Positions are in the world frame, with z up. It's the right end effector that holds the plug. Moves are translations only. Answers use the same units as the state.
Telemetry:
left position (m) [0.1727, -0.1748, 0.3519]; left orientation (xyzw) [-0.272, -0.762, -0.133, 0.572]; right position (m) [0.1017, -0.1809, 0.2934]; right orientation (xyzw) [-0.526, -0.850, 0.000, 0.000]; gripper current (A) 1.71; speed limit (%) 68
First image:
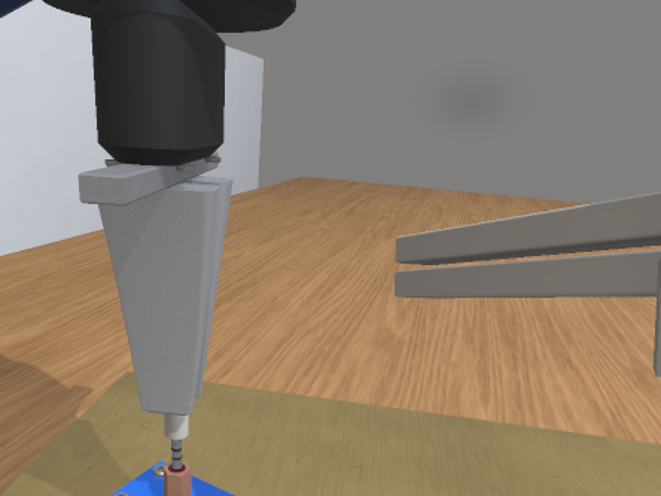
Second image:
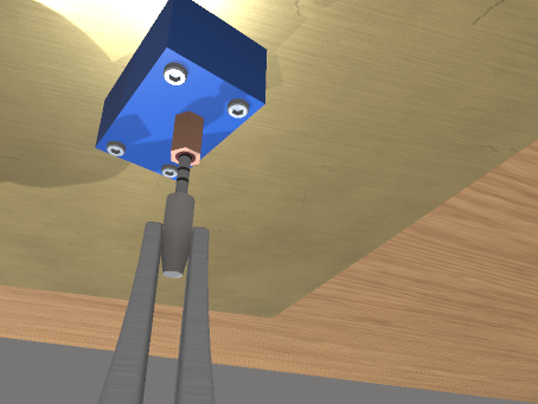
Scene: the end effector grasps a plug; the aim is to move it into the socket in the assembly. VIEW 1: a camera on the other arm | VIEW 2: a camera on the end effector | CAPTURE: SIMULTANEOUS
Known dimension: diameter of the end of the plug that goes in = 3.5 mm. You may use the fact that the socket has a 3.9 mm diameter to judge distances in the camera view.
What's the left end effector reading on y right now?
-0.1748 m
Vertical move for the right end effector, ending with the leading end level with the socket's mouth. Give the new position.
[0.1017, -0.1809, 0.2932]
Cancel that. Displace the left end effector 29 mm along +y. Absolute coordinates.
[0.1727, -0.1458, 0.3519]
